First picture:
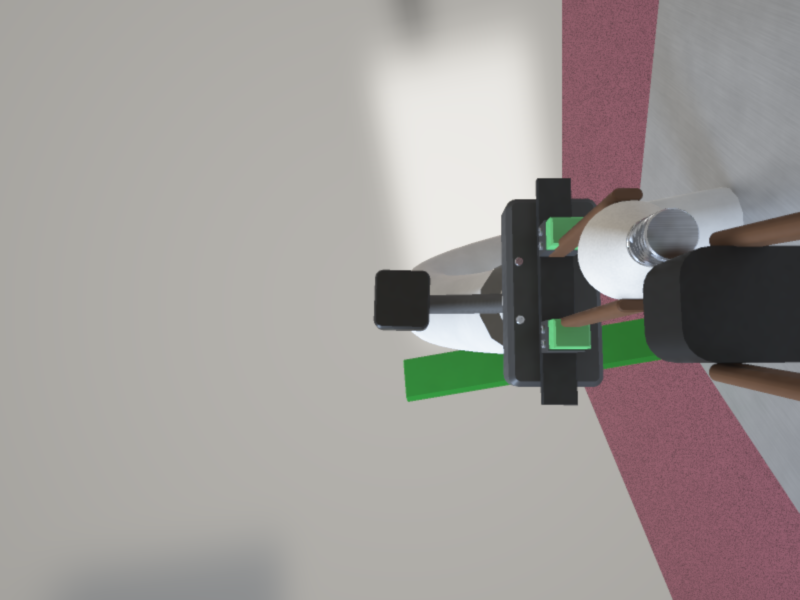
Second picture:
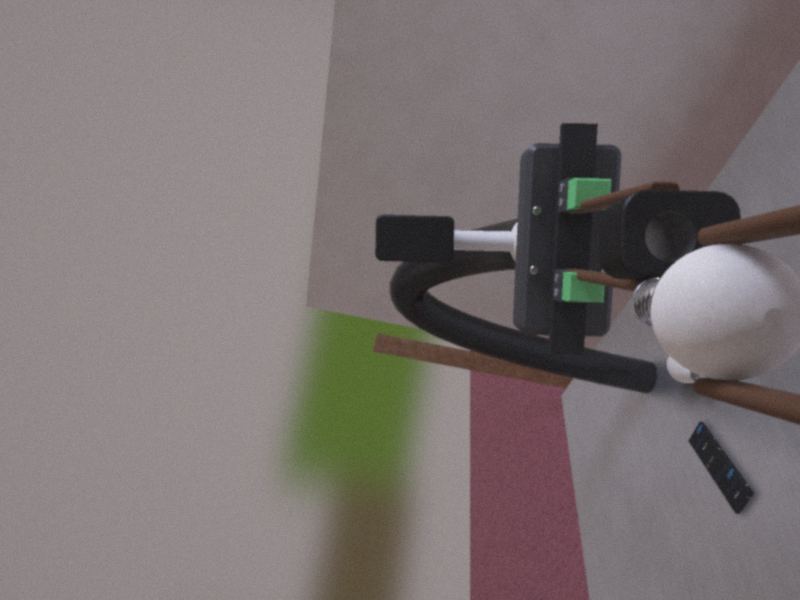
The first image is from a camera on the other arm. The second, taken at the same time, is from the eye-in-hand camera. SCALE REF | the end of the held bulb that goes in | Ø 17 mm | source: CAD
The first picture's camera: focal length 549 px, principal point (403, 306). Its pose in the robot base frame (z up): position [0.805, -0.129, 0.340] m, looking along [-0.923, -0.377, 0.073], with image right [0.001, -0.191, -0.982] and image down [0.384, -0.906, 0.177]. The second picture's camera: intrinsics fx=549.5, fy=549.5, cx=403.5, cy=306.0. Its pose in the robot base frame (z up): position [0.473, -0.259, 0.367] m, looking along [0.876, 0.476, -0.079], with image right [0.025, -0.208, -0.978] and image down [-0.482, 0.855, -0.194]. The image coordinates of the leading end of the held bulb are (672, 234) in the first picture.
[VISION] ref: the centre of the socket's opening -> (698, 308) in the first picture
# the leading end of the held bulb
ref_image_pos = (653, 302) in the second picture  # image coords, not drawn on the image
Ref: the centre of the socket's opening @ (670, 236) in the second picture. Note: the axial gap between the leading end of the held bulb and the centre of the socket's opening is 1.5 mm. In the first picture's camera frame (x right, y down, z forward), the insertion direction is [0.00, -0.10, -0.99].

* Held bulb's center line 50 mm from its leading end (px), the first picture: (620, 254)
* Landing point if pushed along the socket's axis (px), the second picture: (651, 302)
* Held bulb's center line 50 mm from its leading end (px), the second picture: (753, 316)
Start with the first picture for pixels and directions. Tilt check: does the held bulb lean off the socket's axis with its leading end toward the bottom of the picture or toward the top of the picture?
Down
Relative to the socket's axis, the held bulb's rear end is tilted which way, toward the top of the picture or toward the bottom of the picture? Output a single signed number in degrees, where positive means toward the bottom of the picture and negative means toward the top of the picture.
-3
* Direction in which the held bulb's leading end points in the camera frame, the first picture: [-0.07, -0.03, -1.00]
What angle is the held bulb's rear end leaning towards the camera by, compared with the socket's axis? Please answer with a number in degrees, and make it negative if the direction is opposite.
-5
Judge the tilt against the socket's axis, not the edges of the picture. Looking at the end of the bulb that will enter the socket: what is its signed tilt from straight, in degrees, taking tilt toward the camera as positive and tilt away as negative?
5°
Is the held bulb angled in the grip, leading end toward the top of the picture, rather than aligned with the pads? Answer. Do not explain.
No
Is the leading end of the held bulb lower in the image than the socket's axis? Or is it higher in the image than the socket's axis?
Higher
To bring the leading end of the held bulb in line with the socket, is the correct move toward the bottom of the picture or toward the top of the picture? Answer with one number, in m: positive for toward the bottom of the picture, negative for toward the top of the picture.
0.0237
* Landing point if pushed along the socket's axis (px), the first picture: (675, 233)
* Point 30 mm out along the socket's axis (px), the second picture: (719, 223)
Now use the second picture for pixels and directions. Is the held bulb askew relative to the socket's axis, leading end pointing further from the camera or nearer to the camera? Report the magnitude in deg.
Nearer, 3°
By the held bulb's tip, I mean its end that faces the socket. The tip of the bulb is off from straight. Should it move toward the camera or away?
away
